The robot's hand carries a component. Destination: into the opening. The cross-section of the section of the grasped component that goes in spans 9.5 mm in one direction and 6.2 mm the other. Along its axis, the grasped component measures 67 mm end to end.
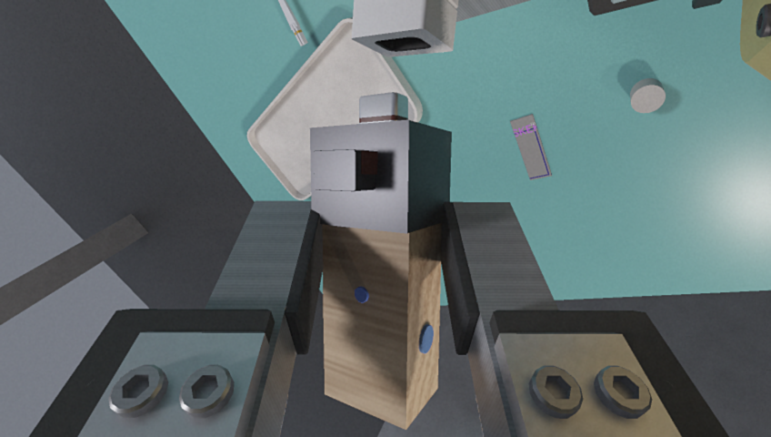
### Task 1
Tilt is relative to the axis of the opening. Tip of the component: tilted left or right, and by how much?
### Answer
Left by 4.5°

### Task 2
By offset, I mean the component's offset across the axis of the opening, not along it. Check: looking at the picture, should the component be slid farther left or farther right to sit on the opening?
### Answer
Farther right

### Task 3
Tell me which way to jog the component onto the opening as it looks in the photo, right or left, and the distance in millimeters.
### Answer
Right, 3.2 millimeters

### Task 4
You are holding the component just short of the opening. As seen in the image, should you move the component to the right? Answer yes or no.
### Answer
Yes

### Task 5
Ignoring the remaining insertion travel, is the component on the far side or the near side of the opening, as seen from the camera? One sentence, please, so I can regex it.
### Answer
It is on the near side.

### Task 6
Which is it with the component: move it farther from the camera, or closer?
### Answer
Move it farther from the camera, 4.6 mm.

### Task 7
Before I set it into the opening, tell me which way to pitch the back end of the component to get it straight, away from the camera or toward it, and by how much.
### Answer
Away from the camera by 2.8°

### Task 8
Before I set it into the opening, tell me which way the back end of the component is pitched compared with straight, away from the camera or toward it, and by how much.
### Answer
Toward the camera by 2.8°
